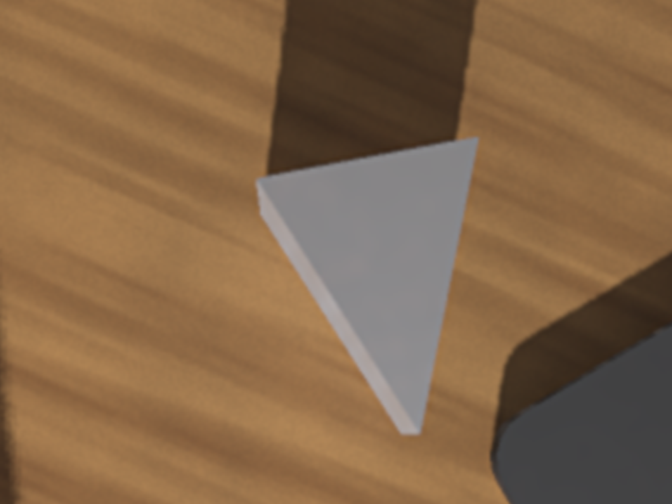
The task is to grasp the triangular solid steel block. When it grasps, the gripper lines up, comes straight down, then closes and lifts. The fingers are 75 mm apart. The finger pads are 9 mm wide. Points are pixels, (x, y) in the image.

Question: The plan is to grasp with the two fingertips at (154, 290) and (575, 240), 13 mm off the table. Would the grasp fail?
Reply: No.
